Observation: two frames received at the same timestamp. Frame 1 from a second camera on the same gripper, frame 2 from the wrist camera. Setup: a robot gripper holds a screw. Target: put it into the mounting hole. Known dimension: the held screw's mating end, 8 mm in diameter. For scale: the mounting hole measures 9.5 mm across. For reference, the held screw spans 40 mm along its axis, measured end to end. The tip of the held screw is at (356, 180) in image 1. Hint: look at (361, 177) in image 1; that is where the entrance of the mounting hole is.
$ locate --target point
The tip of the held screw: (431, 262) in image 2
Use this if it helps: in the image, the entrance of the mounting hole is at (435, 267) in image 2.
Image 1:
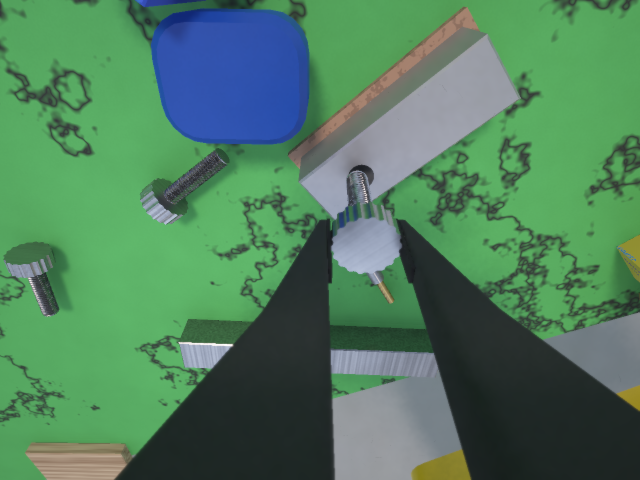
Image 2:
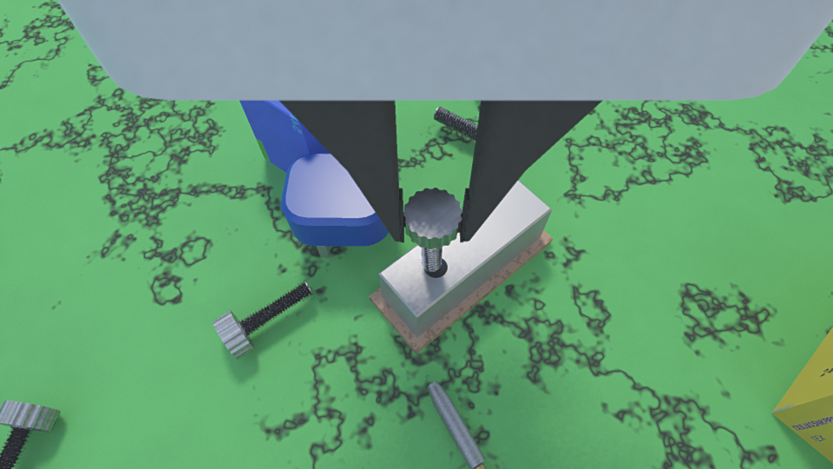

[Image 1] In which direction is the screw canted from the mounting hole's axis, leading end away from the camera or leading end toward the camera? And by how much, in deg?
Toward, 1.8 degrees

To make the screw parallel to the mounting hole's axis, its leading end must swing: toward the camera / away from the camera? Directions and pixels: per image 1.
Away

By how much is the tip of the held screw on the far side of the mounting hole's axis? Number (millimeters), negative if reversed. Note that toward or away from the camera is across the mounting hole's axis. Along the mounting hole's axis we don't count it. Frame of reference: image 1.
-1

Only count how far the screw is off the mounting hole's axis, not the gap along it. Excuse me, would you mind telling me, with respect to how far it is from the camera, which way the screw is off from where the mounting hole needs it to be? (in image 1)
Too near the camera
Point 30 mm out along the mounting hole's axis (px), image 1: (369, 219)
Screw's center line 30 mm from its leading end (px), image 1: (363, 227)
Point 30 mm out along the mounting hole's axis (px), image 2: (438, 229)
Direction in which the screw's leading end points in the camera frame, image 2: [0.02, 0.46, 0.89]
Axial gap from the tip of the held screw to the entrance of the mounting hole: 3 mm
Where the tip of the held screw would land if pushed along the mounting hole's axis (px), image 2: (431, 266)
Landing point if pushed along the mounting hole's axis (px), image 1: (356, 176)
